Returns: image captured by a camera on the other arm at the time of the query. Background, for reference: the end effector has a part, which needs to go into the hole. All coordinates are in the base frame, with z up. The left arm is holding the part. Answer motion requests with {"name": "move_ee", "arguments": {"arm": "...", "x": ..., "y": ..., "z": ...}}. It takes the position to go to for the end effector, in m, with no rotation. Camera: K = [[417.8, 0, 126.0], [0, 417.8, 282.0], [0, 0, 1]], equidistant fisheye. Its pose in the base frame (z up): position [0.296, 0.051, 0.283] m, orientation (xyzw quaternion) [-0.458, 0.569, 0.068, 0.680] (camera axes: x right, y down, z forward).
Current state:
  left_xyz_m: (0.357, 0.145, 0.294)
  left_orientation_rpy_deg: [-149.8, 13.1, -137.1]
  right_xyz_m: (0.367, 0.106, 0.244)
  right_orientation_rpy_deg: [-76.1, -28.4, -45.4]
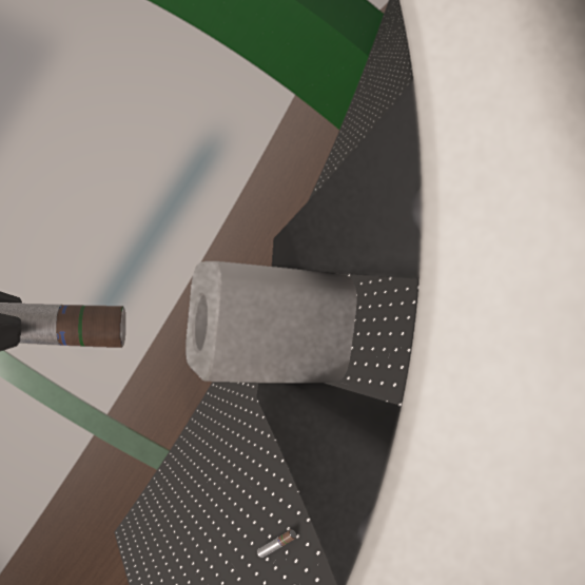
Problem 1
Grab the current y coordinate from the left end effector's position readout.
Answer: 0.145

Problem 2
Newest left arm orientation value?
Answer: [-149.8, 13.1, -137.1]

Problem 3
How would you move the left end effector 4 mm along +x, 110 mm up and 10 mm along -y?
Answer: {"name": "move_ee", "arguments": {"arm": "left", "x": 0.361, "y": 0.135, "z": 0.404}}

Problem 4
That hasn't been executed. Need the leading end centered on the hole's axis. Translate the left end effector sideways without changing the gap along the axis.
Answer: {"name": "move_ee", "arguments": {"arm": "left", "x": 0.345, "y": 0.128, "z": 0.296}}
